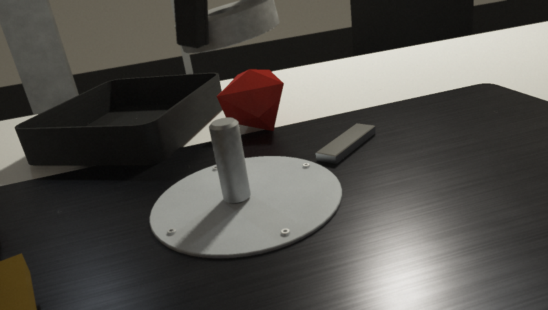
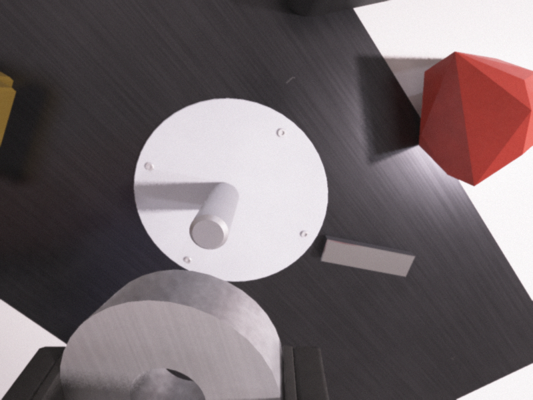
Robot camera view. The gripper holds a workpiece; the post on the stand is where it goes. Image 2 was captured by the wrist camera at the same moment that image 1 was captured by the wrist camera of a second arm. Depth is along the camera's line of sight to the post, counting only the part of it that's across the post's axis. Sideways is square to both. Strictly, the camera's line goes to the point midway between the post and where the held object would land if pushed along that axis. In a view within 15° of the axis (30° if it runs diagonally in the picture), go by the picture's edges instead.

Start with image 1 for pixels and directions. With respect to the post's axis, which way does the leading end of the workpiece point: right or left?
Right
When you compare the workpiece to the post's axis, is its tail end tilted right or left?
Left
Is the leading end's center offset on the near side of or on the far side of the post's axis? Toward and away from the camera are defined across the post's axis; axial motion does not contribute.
Near side
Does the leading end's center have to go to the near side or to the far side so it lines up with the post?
Far side
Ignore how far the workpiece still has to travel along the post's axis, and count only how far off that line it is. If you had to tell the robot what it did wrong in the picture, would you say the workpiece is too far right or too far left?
I'd say it's too far right.
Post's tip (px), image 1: (223, 121)
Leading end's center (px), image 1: (231, 36)
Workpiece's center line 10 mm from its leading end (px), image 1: (225, 16)
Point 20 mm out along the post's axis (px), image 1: (216, 87)
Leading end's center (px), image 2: (189, 354)
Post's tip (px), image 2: (208, 234)
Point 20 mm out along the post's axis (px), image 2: (196, 261)
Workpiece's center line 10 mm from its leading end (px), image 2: (173, 388)
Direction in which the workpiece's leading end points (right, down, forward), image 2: [0.09, -0.24, 0.97]
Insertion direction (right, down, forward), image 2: [0.00, -0.34, 0.94]
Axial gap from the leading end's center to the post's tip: 46.1 mm
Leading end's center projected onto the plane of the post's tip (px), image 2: (218, 260)
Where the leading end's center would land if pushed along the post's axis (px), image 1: (245, 120)
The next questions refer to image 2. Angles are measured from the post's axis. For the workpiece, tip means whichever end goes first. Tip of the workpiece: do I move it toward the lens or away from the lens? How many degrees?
Toward the lens, 4.0°
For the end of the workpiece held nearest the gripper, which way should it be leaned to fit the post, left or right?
right
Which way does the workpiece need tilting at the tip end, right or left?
Left
